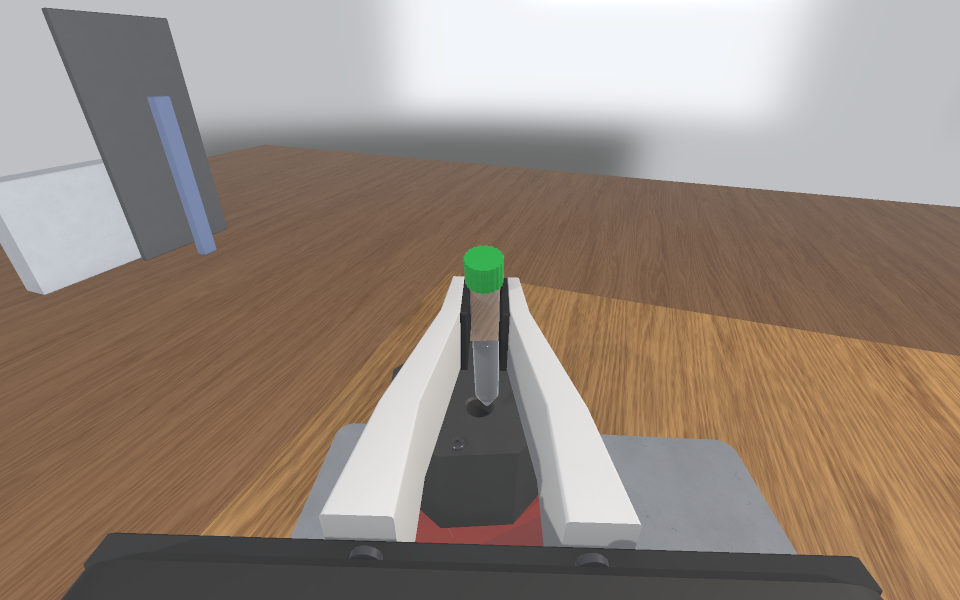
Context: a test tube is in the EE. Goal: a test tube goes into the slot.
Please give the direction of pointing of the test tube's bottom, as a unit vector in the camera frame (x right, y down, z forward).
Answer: [0.02, 0.71, 0.70]
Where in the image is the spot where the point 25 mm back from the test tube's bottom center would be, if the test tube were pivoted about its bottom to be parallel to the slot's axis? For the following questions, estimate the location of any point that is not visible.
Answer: x=488, y=358
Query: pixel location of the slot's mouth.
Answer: x=479, y=406
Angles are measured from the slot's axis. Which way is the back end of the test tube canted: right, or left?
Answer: It's canted left.
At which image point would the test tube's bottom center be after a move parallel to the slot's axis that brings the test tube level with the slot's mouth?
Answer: x=486, y=414
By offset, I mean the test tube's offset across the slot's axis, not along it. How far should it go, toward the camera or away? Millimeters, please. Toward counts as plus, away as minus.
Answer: -5.2 mm
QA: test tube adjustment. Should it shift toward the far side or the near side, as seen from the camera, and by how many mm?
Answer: Far side, 5.2 mm
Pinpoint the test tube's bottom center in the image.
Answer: x=487, y=403
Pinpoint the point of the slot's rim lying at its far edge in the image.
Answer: x=479, y=397
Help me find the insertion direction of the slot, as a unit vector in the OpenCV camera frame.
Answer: [-0.02, 0.87, 0.49]
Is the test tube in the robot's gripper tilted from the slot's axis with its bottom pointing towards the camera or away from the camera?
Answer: Away
